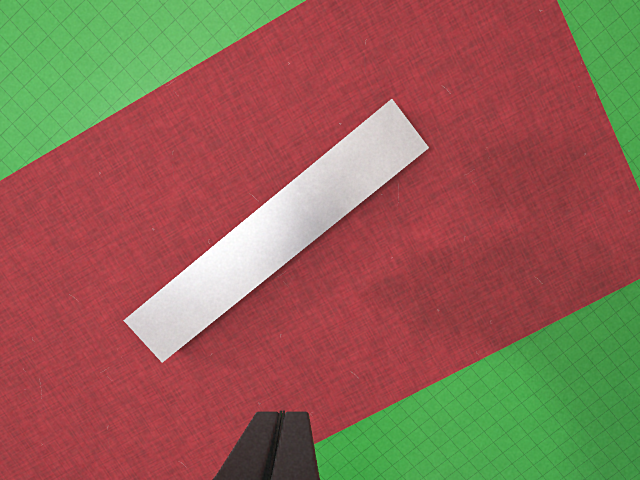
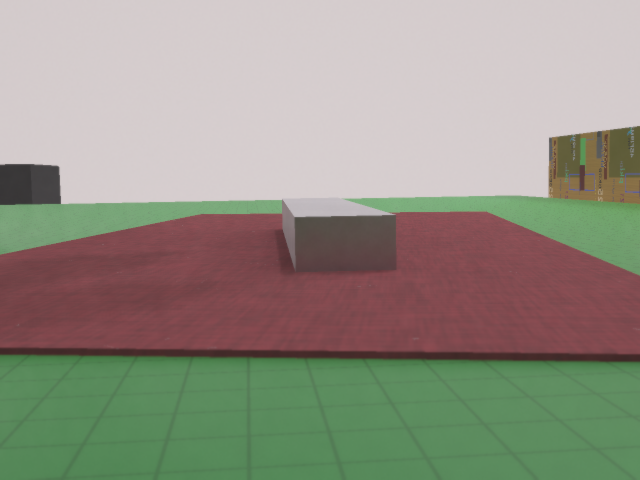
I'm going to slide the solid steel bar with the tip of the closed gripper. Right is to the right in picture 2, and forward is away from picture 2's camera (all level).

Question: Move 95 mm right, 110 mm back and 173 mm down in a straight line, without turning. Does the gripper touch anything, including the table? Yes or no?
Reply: No
